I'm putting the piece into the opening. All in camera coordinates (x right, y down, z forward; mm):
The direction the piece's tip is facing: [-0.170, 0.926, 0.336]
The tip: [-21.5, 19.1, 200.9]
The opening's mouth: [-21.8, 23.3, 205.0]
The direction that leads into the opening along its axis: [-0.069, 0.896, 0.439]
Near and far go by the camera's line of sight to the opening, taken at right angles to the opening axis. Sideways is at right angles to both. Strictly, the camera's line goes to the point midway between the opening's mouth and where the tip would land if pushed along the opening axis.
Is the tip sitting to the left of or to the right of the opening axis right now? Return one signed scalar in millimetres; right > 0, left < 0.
-0.2

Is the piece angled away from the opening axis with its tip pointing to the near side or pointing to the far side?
near side

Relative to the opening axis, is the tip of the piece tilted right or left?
left

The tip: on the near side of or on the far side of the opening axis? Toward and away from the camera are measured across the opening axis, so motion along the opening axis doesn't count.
near side
